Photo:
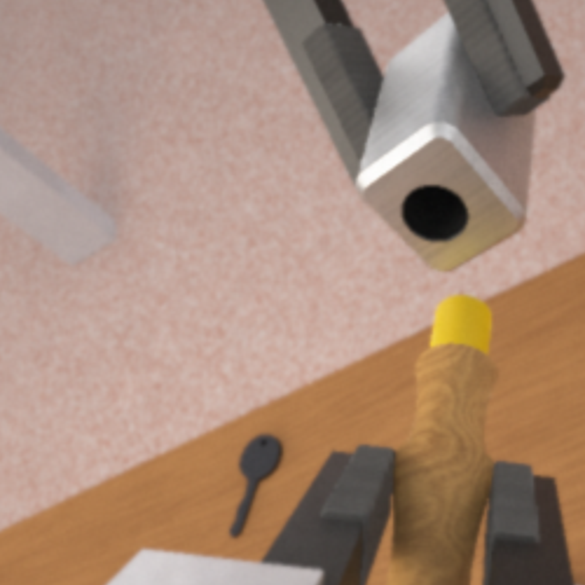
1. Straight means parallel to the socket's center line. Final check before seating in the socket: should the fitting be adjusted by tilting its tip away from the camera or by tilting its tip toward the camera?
It should be adjusted by tilting its tip 2° away from the camera.
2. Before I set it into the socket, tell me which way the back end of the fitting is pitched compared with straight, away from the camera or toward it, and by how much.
Away from the camera by 2°
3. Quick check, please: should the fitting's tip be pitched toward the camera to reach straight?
No
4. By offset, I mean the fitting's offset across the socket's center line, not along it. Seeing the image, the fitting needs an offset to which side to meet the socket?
The left
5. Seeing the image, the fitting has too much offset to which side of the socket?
The right
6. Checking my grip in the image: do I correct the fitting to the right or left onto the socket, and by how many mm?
Left, 9 mm
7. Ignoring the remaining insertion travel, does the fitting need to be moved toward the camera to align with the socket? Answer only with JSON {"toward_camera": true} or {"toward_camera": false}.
{"toward_camera": true}
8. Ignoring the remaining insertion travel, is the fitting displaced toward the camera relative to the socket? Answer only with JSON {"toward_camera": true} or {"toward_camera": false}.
{"toward_camera": false}
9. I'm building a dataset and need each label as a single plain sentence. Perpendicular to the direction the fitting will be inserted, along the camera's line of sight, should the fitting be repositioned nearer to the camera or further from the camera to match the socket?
It should be repositioned nearer to the camera.
